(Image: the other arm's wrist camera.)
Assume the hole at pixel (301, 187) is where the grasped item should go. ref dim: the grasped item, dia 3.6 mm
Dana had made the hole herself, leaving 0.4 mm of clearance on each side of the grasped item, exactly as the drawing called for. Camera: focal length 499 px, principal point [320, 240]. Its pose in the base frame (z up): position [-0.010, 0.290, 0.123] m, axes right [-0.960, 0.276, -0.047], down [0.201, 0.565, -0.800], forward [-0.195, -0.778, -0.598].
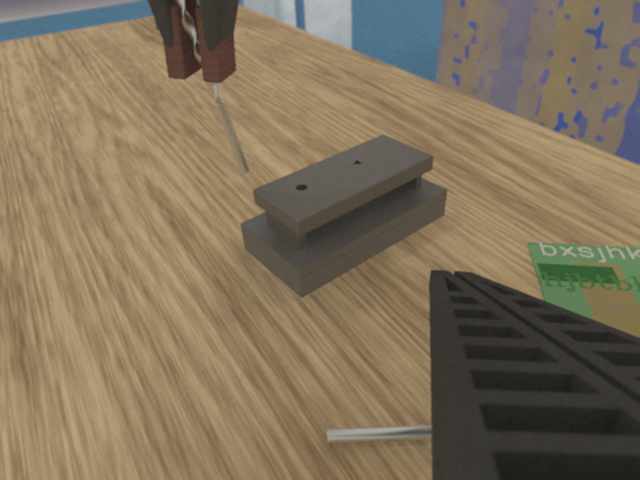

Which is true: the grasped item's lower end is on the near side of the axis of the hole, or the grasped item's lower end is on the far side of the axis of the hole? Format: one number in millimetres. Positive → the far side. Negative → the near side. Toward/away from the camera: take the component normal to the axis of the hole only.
5.6

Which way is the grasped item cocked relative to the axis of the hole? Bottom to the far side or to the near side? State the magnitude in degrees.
Far side, 3.1°

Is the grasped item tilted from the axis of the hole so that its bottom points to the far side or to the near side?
Far side

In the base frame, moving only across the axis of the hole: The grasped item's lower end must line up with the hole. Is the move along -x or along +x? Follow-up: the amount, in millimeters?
-x, 18.9 mm

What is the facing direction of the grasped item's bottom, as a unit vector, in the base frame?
[-0.19, -0.03, -0.98]

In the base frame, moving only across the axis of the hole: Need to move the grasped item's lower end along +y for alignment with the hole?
Yes

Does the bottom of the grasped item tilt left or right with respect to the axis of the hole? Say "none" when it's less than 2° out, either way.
Right

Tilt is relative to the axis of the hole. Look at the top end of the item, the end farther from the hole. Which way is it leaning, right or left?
Left
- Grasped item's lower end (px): [245, 171]
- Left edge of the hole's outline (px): [295, 188]
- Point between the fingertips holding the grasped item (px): [203, 74]
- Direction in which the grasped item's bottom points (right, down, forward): [0.22, 0.73, 0.64]
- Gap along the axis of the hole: 6.0 mm
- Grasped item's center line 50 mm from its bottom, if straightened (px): [223, 28]
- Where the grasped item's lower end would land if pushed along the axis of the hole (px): [247, 185]
